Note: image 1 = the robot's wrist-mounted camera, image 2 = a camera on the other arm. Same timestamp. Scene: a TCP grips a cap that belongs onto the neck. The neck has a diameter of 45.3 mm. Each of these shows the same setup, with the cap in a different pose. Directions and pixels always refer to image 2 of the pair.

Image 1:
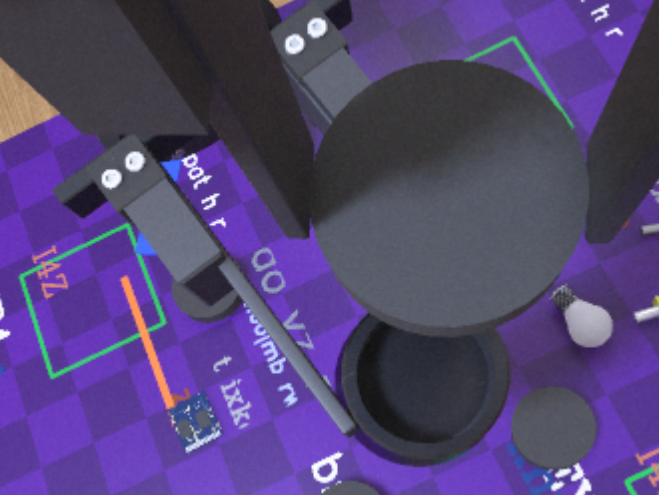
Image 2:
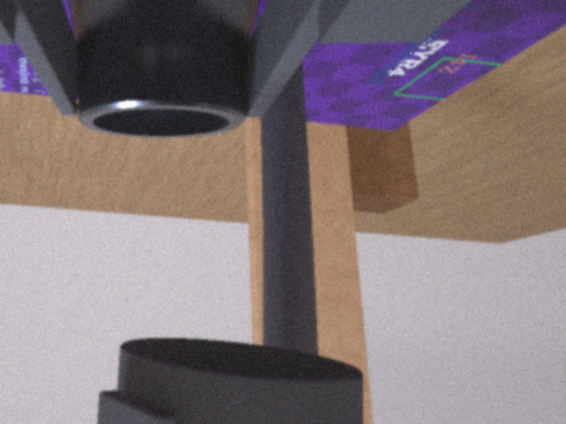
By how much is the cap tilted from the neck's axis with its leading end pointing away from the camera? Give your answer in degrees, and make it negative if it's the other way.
+5
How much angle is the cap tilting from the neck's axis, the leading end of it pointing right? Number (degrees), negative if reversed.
+2
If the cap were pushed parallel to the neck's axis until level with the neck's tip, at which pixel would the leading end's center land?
(238, 105)
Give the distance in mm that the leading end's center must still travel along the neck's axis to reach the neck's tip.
56 mm

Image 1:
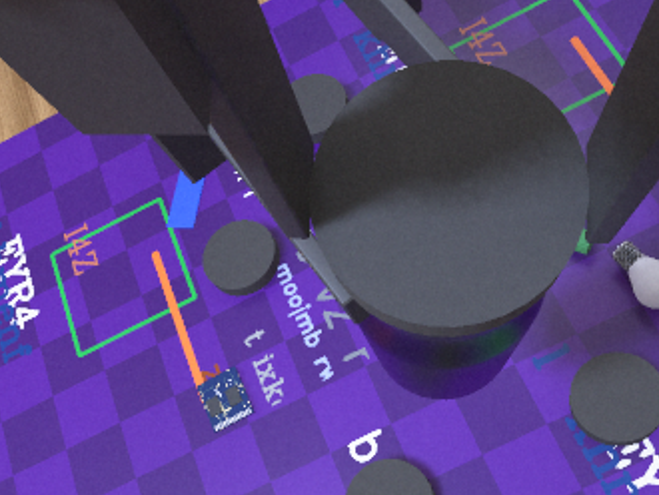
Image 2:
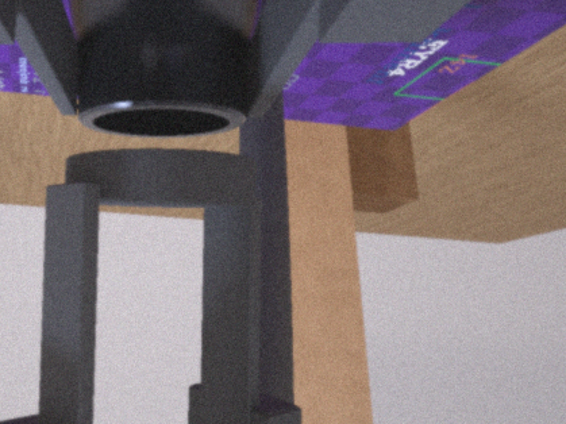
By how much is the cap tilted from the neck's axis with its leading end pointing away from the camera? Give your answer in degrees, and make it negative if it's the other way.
0
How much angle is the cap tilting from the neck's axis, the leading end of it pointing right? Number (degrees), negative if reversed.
0
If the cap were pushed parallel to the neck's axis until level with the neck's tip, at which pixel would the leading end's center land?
(159, 124)
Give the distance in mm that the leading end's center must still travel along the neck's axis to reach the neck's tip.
11 mm

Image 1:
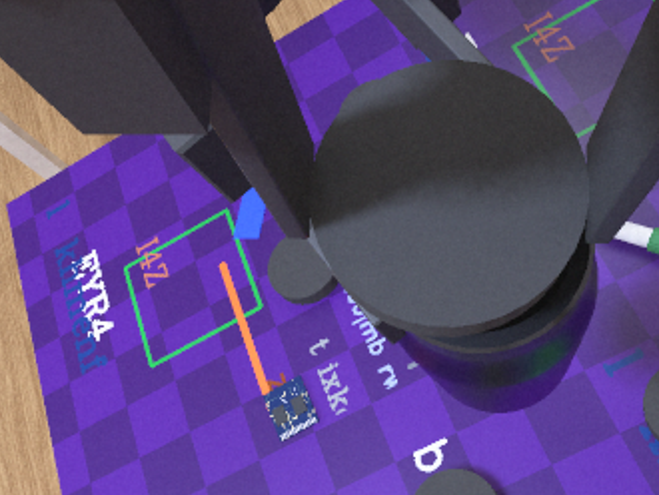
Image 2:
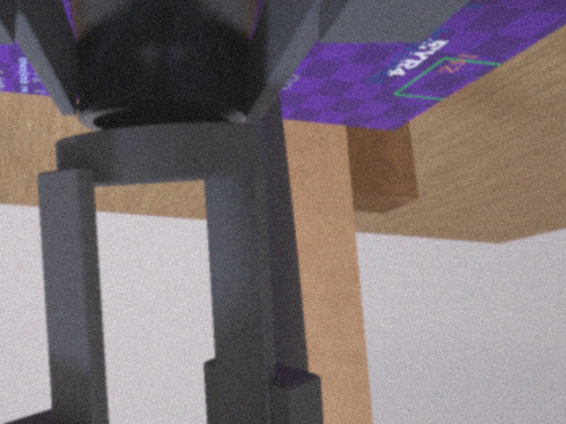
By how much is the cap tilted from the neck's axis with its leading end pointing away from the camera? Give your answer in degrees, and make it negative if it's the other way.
-4
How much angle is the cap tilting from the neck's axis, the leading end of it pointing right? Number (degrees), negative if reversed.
-5
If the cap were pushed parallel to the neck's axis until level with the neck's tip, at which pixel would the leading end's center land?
(154, 118)
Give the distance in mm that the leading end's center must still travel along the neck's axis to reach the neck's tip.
5 mm

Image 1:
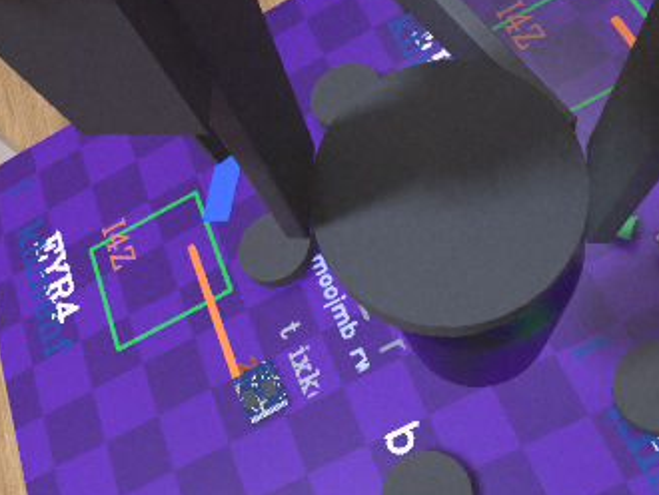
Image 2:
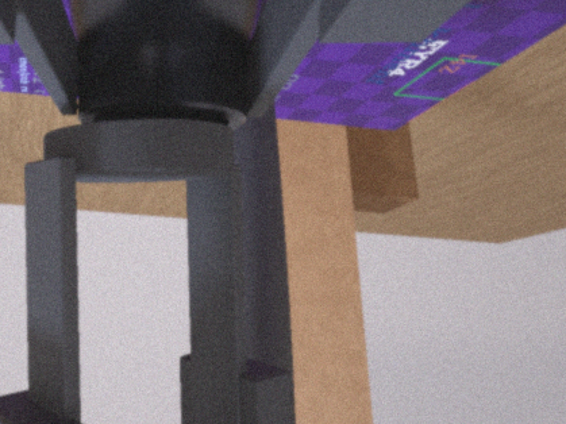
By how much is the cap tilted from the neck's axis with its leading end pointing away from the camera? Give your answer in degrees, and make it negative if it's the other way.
-2
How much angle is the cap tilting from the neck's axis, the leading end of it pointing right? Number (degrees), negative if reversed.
-3
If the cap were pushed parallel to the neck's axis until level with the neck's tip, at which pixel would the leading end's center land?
(137, 123)
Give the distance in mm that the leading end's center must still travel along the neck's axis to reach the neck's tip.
3 mm

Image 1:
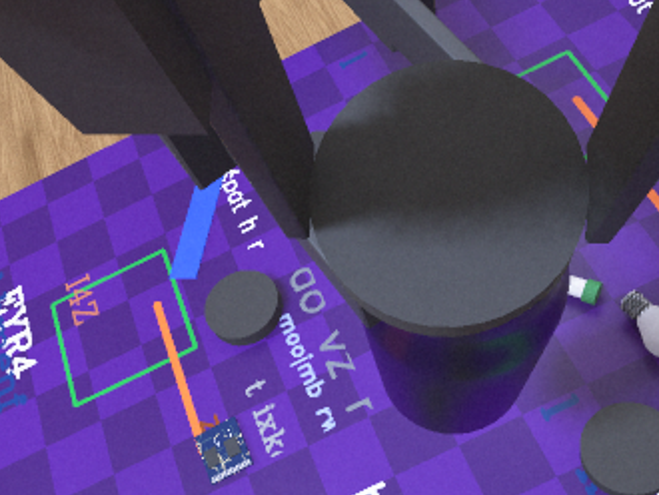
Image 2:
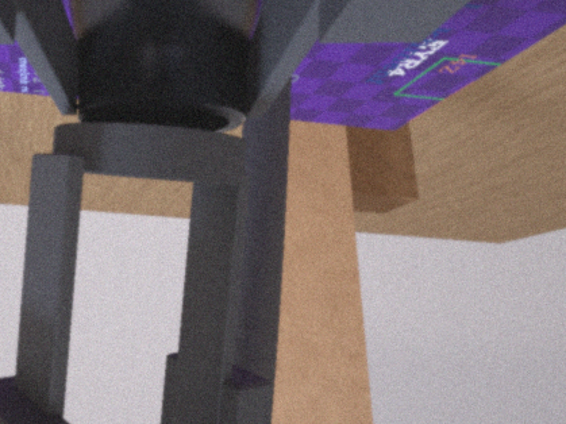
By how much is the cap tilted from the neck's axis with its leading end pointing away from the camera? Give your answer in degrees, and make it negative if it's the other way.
-5
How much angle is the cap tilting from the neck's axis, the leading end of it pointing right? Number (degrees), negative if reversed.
+4
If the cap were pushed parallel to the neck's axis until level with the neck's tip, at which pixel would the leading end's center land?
(149, 122)
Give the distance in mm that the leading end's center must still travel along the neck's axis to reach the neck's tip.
4 mm

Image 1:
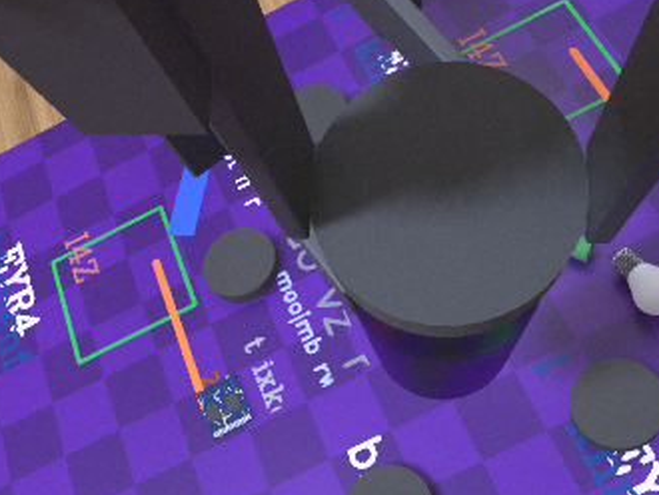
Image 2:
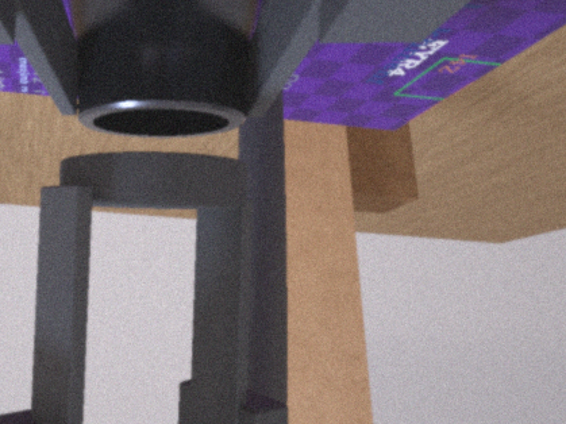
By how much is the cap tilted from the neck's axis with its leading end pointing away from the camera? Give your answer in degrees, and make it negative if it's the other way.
0
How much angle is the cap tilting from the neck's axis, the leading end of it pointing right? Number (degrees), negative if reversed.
0
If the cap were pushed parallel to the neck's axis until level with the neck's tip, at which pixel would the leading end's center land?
(152, 125)
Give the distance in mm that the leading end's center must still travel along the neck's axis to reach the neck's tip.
11 mm
